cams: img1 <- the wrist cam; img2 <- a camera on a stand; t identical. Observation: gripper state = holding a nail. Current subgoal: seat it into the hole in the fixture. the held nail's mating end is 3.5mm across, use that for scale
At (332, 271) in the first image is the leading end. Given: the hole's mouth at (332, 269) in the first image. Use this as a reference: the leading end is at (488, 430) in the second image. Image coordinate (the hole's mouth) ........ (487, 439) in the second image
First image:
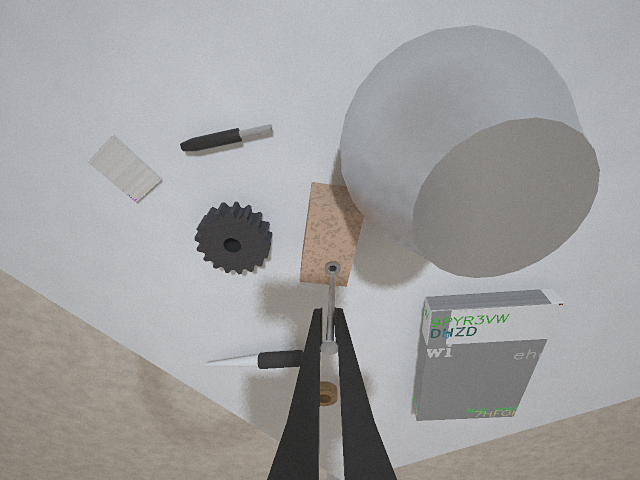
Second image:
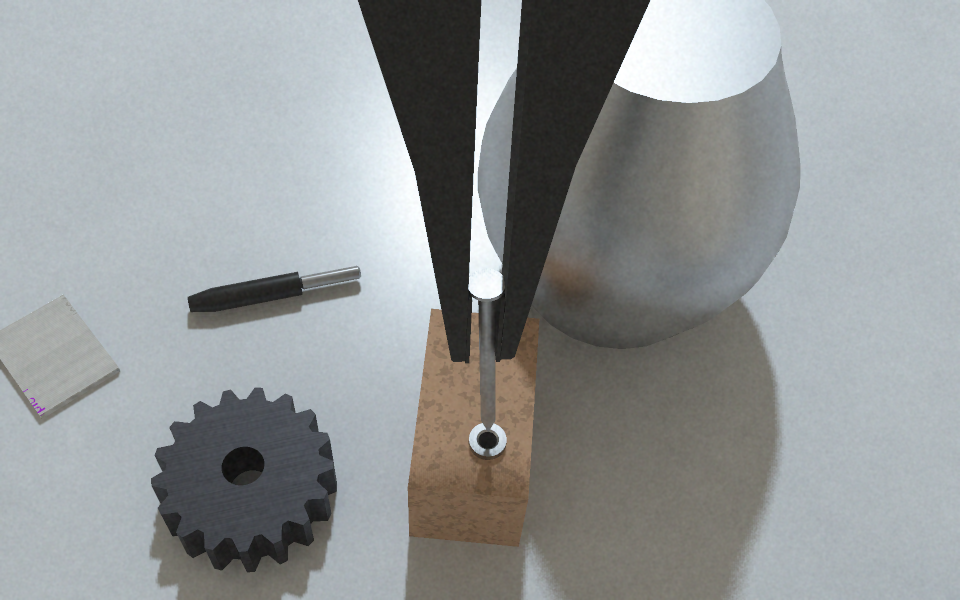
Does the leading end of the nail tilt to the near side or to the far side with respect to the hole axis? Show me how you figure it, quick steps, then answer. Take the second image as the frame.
If it were straight, the nail would be seen about 27° from end-on
It's seen about 31° from end-on
Its rear end leans 31 - 27 = 4° to the far side, so its leading end points to the near side
=> near side
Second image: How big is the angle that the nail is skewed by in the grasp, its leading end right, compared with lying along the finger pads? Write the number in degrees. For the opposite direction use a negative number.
3
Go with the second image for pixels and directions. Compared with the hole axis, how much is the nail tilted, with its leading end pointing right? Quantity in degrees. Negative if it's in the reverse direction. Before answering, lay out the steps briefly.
Leading end at (488, 430)
50 mm back along its center line: (486, 301)
If it were straight, that would be at (500, 315)
The difference has a component of 15.8 px left
At about 4.99 px/mm, that's 15.8 / 4.99 = 3.2 mm
Its rear end leans asin(3.2 / 50) = 4° that way, so its leading end points right
=> 4
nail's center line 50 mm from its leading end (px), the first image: (330, 338)
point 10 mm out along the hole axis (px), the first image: (333, 280)
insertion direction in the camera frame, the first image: [0.00, -0.56, 0.83]
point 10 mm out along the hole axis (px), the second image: (489, 419)
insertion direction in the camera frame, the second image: [-0.04, 0.56, 0.83]
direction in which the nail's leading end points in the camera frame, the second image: [0.01, 0.62, 0.79]
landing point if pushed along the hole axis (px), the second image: (487, 436)
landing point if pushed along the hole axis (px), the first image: (332, 268)
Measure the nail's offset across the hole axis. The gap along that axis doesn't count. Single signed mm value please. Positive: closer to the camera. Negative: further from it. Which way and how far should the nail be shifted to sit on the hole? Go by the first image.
-0.8
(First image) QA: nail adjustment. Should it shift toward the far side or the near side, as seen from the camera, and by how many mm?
Far side, 0.8 mm
